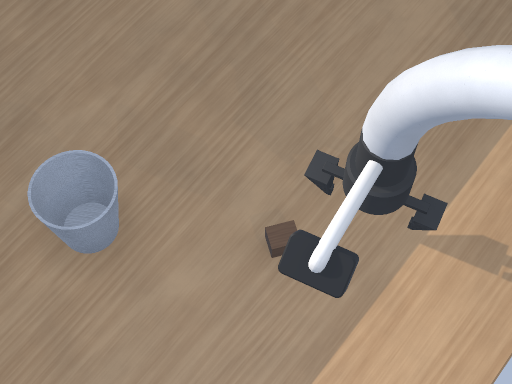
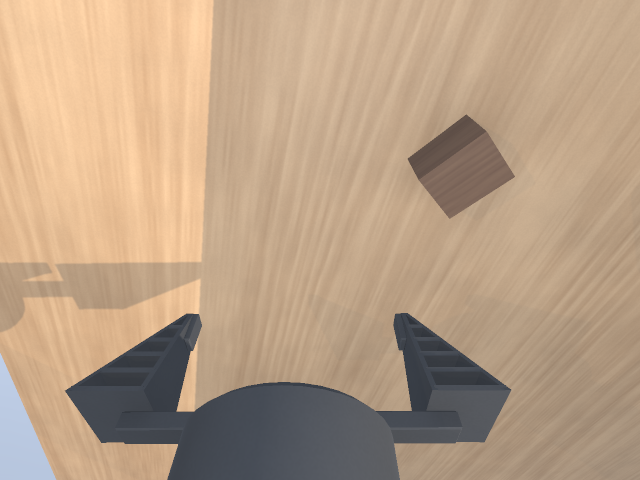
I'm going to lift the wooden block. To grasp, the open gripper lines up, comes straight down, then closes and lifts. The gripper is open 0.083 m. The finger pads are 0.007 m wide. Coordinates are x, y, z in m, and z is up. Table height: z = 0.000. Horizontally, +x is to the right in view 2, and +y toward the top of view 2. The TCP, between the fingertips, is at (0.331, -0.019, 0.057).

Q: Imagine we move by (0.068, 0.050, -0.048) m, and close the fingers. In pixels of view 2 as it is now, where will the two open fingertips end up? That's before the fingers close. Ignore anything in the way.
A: (357, 165) and (537, 164)

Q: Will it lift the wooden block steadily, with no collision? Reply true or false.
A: true

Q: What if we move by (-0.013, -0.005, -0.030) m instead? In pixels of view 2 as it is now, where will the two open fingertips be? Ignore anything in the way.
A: (192, 281) and (356, 281)

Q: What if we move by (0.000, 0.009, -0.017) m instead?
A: (207, 277) and (390, 276)

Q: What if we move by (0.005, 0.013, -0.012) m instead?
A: (215, 278) and (405, 278)
